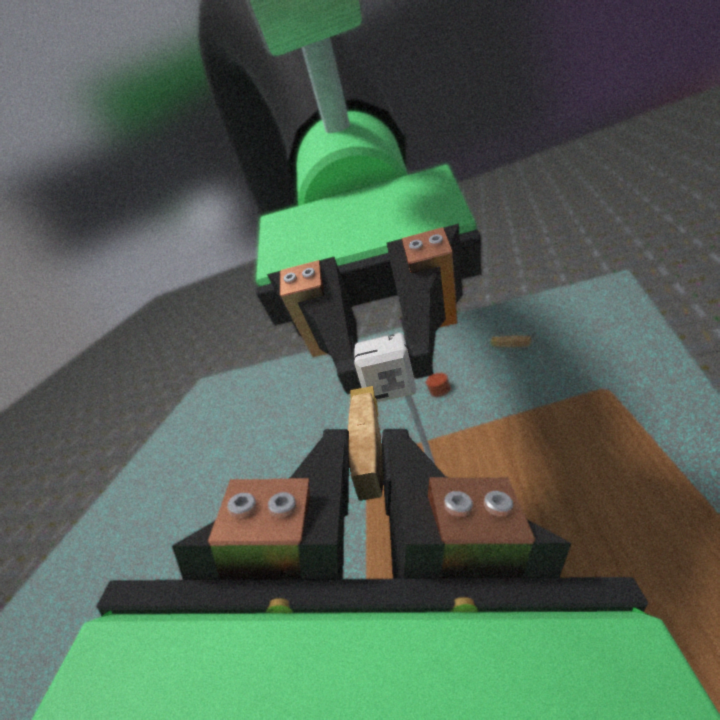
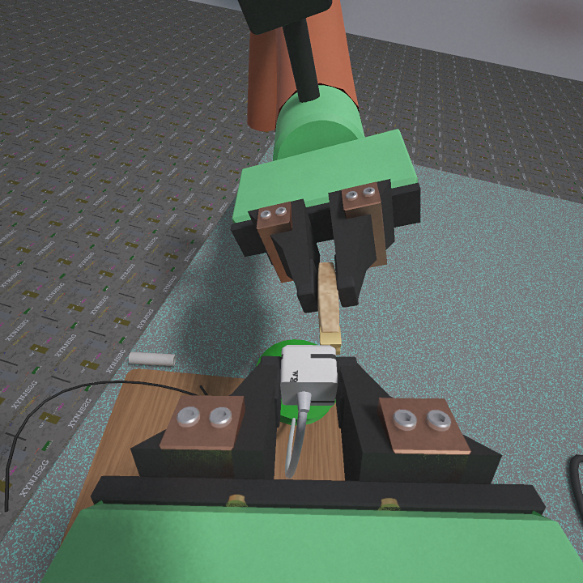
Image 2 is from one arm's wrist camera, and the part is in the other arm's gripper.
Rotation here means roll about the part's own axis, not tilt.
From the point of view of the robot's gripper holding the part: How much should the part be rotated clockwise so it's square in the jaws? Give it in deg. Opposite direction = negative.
12.8
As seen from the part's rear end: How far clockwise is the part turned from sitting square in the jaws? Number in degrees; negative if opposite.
-12.8
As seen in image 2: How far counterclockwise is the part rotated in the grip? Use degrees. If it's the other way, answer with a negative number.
-12.8
